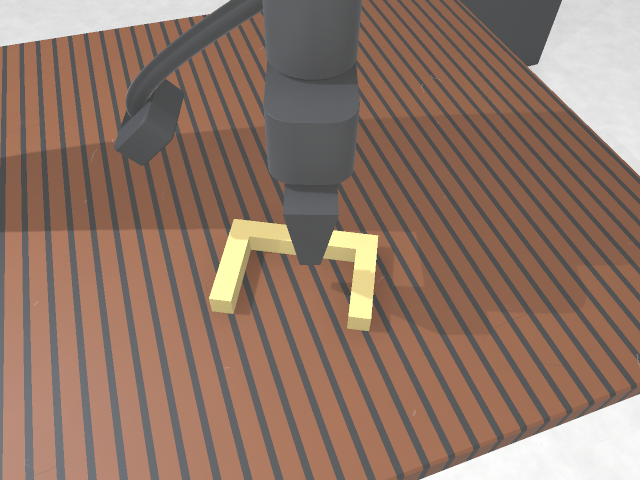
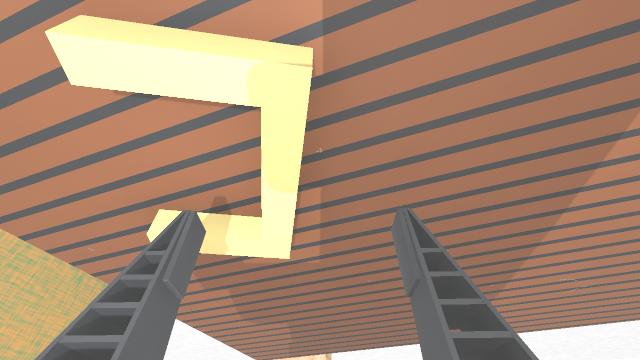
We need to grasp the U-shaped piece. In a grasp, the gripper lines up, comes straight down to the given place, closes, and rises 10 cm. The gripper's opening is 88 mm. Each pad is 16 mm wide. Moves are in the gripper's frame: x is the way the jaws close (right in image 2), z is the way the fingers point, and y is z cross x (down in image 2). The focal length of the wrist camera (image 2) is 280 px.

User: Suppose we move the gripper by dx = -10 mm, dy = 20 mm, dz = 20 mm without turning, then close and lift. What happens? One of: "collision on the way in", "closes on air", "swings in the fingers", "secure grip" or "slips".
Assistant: secure grip

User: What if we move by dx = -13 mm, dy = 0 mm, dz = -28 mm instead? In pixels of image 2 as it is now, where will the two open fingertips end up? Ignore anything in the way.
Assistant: (146, 279) and (374, 277)
